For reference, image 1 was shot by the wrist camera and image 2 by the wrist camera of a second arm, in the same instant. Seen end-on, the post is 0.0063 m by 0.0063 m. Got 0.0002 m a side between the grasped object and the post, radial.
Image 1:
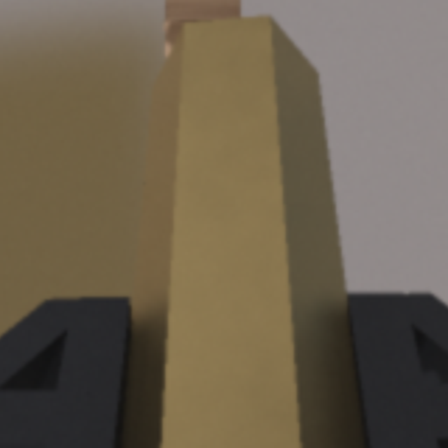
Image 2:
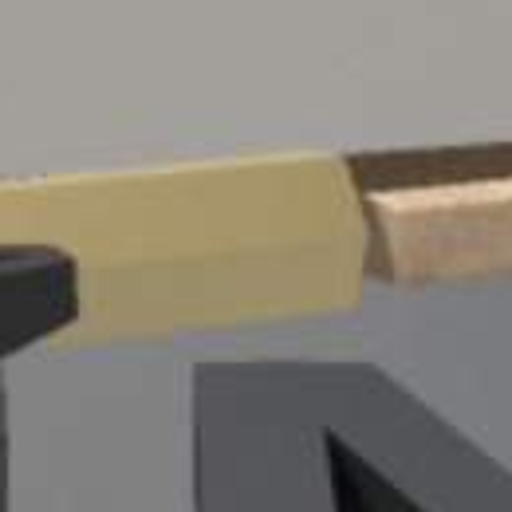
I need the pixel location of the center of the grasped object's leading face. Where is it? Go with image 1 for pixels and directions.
x=234, y=78
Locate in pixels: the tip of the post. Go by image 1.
x=203, y=52
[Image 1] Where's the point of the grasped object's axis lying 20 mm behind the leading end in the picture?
x=237, y=249
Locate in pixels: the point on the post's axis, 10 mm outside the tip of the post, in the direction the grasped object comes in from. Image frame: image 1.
x=203, y=125
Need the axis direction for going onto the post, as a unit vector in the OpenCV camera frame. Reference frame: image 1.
[-0.01, -0.53, 0.85]
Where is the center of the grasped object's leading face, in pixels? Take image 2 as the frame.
x=332, y=227
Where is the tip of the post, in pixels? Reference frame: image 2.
x=376, y=240
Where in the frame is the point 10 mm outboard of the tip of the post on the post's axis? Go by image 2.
x=260, y=253
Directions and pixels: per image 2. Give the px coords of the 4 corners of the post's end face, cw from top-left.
x=357, y=194, x=394, y=207, x=396, y=289, x=359, y=273
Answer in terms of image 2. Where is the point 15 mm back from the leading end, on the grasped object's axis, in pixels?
x=158, y=246
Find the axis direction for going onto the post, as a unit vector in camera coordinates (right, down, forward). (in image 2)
[0.94, -0.03, 0.34]
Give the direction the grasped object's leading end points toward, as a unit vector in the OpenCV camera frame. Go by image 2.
[0.94, -0.04, 0.35]
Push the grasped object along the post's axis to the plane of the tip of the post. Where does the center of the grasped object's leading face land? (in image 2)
x=362, y=224
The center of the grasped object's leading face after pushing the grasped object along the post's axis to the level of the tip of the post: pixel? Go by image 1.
x=234, y=60
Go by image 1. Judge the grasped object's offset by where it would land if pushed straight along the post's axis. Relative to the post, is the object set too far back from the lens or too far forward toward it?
Too far back from the lens, 0.8 mm.
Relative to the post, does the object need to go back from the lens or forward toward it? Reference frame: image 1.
Forward toward the lens, 0.8 mm.
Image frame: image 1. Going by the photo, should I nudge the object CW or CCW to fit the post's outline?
Nudge it 5° CW.
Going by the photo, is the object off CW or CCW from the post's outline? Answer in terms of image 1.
It's off 5° CCW.
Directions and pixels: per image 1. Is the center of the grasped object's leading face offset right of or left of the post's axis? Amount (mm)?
2.5 mm right
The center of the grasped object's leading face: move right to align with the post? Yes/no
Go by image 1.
no
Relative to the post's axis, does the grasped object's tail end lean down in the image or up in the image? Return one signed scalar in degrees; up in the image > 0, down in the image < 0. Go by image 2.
0
